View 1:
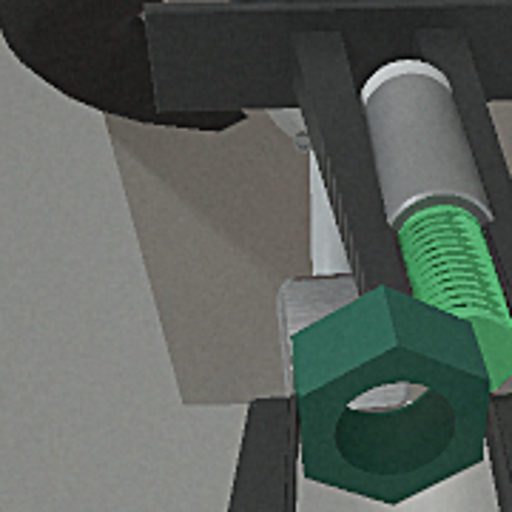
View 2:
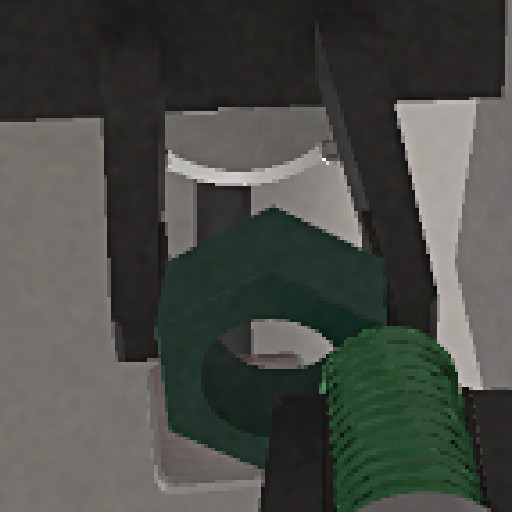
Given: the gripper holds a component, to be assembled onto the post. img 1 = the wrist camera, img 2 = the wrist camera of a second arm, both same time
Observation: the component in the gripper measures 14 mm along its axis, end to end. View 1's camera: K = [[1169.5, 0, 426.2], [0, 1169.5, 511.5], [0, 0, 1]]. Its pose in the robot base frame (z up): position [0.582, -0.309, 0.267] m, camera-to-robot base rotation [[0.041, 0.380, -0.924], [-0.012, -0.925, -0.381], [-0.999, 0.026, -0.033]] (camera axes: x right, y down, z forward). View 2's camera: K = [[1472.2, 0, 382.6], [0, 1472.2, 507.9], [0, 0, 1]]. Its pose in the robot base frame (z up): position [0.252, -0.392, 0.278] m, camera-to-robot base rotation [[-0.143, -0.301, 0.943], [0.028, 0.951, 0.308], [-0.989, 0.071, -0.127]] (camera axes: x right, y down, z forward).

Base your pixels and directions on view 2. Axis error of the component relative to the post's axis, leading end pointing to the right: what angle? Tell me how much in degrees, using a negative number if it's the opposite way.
-4.1
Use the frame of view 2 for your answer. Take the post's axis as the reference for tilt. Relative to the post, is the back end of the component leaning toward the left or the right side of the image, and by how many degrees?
Toward the right side, 4.1 degrees
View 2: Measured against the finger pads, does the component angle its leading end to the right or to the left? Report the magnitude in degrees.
6.4° left
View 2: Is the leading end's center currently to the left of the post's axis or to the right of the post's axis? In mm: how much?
13.0 mm left
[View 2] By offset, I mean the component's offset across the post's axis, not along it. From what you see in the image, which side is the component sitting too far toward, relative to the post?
The left
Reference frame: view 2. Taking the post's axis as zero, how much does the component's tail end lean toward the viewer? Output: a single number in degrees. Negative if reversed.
+4.7
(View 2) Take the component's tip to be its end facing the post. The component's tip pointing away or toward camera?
away
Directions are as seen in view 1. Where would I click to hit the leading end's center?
(381, 368)
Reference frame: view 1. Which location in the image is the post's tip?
(468, 358)
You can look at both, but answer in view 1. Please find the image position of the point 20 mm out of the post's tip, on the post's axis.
(488, 441)
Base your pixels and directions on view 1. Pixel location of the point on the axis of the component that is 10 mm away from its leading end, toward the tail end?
(391, 413)
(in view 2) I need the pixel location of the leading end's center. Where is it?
(273, 380)
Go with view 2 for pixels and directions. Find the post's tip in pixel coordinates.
(388, 383)
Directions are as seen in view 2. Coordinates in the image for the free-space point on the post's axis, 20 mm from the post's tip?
(375, 298)
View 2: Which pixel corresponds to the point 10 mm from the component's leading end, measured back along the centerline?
(277, 330)
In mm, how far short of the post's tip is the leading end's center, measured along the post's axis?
1.6 mm
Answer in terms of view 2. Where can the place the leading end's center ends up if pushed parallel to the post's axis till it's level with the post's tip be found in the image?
(274, 388)
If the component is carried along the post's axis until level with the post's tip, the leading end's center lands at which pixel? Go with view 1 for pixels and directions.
(380, 362)
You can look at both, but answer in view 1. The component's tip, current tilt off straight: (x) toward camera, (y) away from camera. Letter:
x
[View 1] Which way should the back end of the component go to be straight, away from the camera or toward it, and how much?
Toward the camera, 5.5 degrees.
